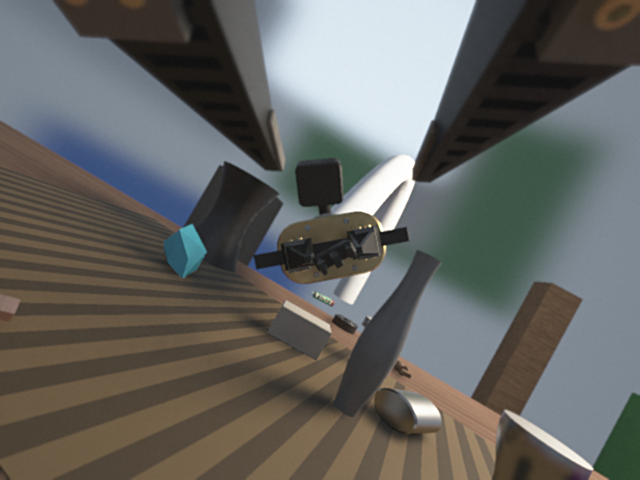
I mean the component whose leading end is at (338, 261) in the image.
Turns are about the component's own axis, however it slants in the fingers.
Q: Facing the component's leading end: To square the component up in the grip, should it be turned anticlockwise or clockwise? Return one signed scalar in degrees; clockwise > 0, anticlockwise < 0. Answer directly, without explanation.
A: 17
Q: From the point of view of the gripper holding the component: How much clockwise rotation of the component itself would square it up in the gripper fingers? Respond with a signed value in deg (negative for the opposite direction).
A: -17
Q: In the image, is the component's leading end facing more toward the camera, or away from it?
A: toward
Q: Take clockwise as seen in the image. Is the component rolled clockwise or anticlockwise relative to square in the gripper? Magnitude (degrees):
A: 17° anticlockwise
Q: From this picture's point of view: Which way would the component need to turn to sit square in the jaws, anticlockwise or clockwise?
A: clockwise
